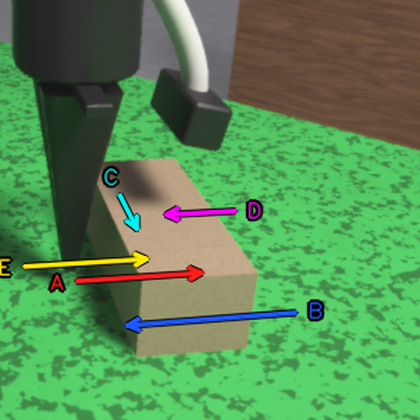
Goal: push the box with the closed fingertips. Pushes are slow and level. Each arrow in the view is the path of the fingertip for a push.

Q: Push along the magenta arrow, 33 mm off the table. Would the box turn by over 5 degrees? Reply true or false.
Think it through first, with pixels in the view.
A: The push goes from (234, 211) to (166, 214).
In the view, it goes mostly left.
The center of mass is at (157, 244). Projected to the push's height, it's at (159, 227).
The push's line passes above the center of mass.
Pushing left, above the center of mass, turns it counterclockwise.
Answer: true
